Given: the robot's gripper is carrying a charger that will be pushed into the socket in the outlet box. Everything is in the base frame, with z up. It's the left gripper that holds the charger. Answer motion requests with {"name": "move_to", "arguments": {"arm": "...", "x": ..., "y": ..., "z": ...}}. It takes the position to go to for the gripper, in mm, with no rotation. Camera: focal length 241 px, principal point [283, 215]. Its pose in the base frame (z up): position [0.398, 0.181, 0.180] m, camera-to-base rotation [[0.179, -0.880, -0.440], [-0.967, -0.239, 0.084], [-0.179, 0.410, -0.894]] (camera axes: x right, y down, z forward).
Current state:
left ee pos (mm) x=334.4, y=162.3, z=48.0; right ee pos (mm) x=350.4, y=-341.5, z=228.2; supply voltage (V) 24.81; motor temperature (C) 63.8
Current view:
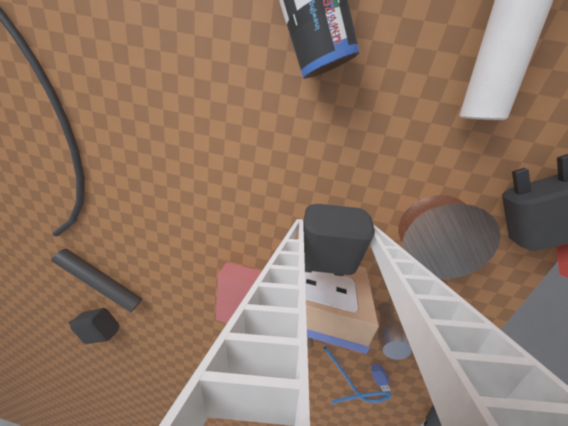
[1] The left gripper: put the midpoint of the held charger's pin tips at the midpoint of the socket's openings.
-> {"name": "move_to", "arguments": {"arm": "left", "x": 323.6, "y": 156.9, "z": 48.6}}
